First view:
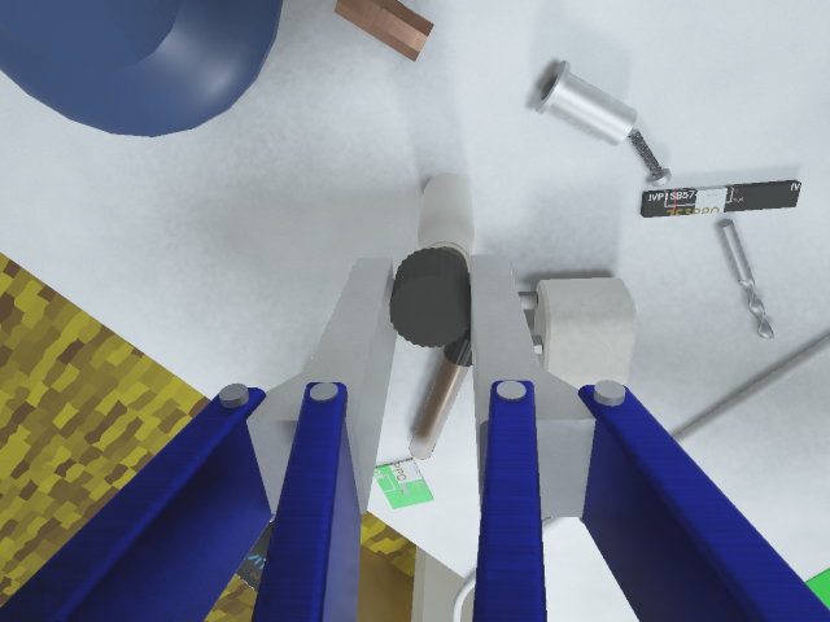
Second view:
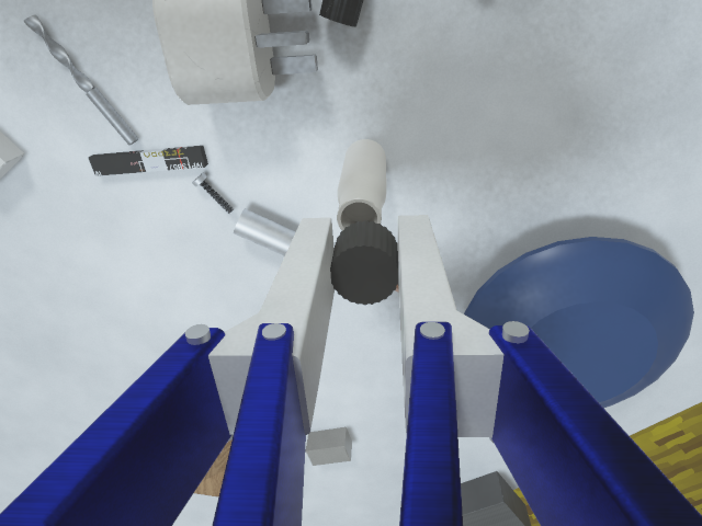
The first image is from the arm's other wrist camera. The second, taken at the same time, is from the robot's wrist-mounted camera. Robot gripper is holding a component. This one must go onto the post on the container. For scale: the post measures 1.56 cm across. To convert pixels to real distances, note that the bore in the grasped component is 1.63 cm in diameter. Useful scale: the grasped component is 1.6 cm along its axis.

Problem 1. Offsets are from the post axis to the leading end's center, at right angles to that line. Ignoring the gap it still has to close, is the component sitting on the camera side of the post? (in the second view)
No
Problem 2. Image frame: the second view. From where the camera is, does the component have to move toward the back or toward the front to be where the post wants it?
front
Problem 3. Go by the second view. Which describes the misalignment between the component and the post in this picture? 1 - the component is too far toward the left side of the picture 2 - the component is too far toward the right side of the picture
2
